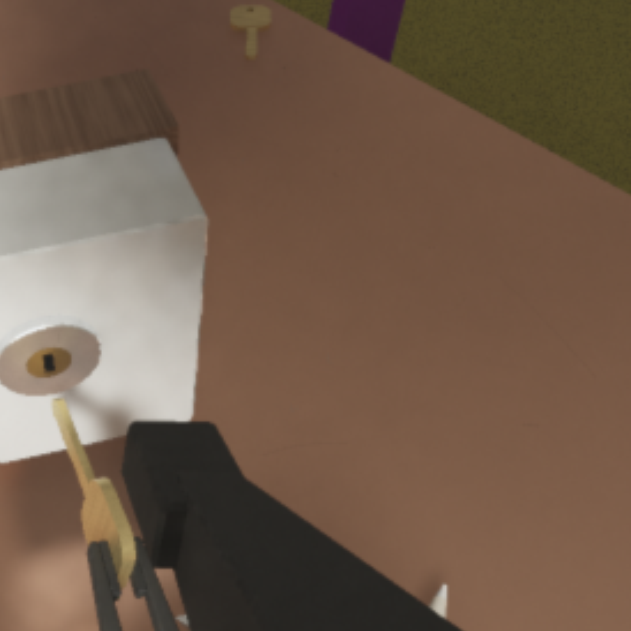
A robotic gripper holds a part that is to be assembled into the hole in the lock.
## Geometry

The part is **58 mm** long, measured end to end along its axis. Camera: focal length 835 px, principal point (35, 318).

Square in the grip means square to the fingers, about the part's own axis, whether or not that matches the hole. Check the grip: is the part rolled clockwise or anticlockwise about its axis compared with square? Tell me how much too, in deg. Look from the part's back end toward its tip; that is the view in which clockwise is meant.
Hard to tell from this view: somewhere between 15 deg clockwise and 18 deg anticlockwise. A closer look or another angle would help.

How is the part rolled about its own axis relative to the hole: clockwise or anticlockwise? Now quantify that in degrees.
Unclear from this view: probably between 38 deg clockwise and 4 deg clockwise. A closer look or another angle would help.

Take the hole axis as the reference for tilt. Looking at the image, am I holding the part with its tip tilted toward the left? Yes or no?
Yes

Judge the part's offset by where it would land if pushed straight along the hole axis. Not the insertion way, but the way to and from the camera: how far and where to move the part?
11.4 mm closer to the camera

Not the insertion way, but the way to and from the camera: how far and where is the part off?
11.4 mm too far from the camera

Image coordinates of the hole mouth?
(48, 362)

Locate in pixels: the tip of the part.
(55, 400)

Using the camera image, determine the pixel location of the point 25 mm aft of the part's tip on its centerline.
(82, 470)

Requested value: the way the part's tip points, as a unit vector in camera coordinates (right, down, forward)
[-0.28, -0.70, 0.66]

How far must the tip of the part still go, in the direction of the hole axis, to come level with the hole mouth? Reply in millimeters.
5.4 mm

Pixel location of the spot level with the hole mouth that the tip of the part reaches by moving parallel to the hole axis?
(51, 386)

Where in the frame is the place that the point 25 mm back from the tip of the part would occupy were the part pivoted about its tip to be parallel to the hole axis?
(74, 472)
